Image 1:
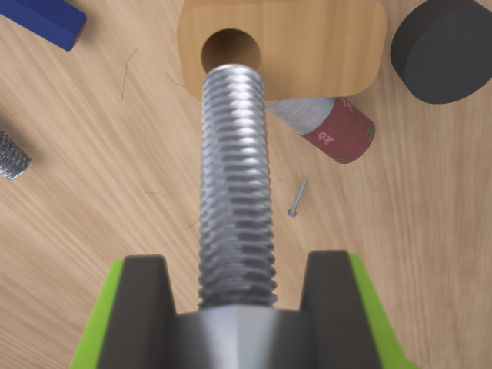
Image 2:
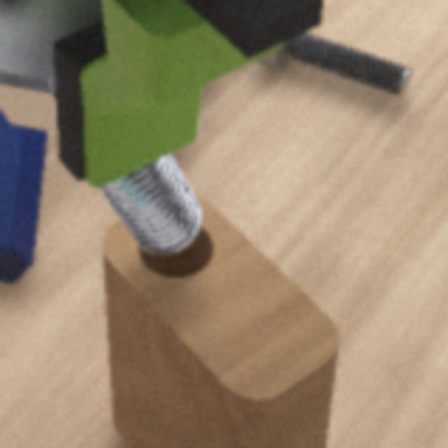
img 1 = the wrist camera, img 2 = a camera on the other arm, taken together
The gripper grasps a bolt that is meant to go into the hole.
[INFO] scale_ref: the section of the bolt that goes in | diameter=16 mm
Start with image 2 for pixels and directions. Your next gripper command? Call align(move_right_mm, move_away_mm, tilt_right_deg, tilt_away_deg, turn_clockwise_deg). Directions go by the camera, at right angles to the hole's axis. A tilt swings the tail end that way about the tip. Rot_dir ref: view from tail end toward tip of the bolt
align(1.8, 1.7, 17, 12, 0)
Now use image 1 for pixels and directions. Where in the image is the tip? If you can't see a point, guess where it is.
(233, 84)
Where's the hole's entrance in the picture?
(230, 58)
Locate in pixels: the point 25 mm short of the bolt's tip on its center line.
(235, 168)
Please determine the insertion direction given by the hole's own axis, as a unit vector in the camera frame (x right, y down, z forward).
[-0.04, -0.67, 0.74]
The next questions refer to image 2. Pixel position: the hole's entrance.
(176, 247)
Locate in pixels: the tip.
(167, 222)
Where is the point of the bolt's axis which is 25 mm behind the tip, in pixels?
(130, 163)
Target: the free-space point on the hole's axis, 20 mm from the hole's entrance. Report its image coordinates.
(175, 185)
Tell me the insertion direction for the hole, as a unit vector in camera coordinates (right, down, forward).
[0.03, 0.74, 0.68]
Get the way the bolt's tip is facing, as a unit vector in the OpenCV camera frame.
[0.32, 0.56, 0.77]
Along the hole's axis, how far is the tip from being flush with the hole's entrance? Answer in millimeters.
10 mm
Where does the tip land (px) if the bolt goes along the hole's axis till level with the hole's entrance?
(167, 254)
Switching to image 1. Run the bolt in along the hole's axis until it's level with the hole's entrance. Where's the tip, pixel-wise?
(232, 67)
